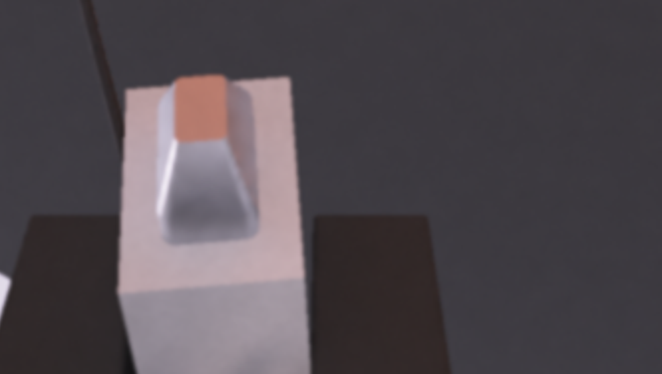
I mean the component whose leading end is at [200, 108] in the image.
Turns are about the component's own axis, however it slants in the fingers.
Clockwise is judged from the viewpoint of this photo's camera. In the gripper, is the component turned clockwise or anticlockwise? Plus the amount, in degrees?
Anticlockwise, 5 deg
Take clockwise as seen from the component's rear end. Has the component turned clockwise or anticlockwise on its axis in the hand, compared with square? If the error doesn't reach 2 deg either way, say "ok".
Clockwise
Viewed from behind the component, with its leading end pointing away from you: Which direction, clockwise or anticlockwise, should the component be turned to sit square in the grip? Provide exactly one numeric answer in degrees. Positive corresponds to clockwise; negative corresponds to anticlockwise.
-5
